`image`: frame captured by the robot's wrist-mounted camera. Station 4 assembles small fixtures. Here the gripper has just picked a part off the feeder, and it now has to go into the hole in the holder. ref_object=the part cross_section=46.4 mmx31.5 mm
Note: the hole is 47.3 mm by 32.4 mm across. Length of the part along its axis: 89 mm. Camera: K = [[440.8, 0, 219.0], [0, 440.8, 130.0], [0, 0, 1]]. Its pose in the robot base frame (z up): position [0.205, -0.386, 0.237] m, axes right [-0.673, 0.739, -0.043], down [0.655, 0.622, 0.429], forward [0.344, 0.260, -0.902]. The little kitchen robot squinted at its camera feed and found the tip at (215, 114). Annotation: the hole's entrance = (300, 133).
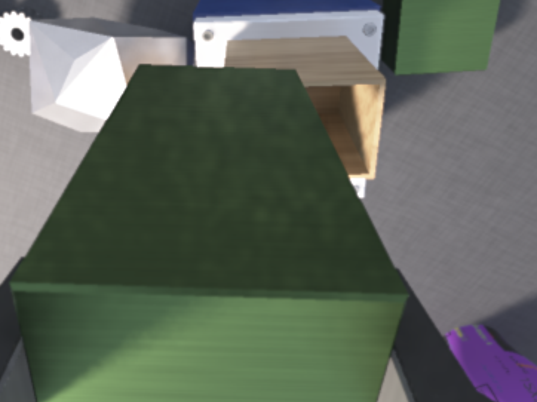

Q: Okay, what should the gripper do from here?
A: Tilt the part's tail end 2 degrees left, pivoting on its tip. Roll it 5 degrees counterclockwise, as seen from its tail end. Shift the part 2.64 cm right and 1.14 cm to the far side. Then guide it straight in.

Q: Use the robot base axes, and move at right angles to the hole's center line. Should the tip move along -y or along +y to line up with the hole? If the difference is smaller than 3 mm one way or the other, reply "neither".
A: +y

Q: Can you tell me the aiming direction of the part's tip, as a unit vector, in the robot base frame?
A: [0.03, -0.02, -1.00]

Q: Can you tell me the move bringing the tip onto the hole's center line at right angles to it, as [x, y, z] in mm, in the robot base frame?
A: [-12.6, 25.9, 0.0]
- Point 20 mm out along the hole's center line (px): (309, 163)
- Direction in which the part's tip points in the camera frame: [0.01, -0.43, 0.90]
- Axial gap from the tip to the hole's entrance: 0.45 cm
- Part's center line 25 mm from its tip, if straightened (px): (211, 152)
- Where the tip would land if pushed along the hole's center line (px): (216, 109)
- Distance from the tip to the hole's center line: 2.88 cm
